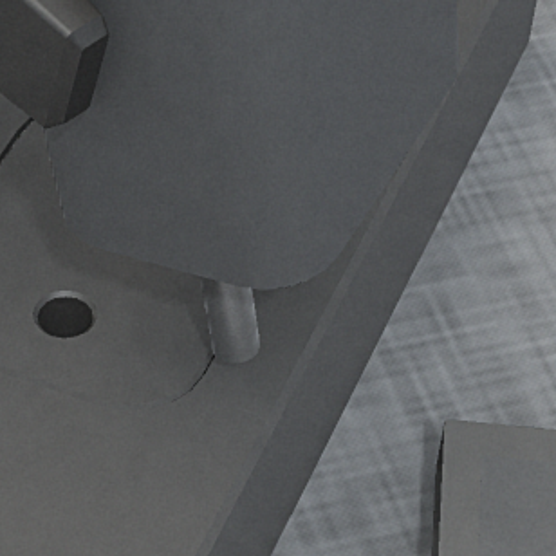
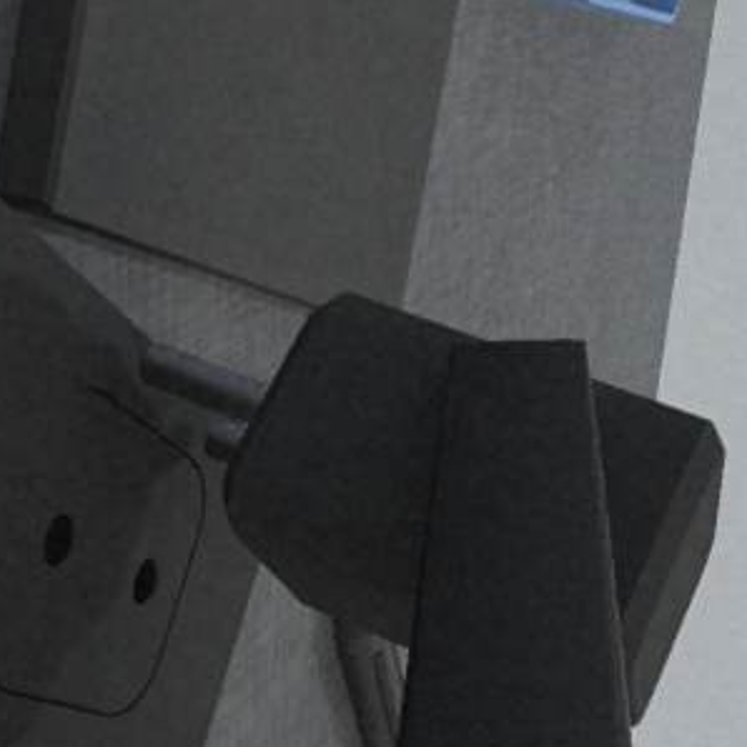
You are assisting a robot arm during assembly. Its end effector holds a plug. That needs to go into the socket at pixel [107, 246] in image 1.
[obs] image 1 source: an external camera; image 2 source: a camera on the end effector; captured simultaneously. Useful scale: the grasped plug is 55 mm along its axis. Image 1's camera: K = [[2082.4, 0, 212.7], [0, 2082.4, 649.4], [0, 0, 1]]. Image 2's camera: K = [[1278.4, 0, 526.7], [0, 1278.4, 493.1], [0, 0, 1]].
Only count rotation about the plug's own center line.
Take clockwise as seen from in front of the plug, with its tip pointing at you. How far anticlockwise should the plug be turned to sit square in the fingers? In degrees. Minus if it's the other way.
17
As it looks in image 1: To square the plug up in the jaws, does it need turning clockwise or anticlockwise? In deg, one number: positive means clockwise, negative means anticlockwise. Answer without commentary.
17
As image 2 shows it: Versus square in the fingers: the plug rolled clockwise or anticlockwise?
anticlockwise
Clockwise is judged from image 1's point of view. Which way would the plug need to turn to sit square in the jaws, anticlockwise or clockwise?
clockwise
